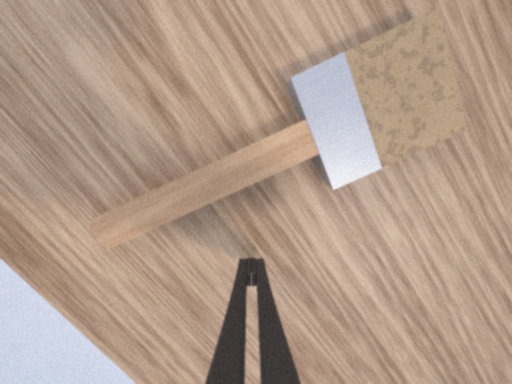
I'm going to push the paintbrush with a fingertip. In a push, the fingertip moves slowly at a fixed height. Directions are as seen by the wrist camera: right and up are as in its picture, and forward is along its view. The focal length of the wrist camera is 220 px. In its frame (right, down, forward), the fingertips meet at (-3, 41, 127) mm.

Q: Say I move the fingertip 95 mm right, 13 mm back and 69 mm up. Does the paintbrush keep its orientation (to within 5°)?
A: Yes.

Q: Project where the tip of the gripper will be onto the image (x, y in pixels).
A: (434, 139)
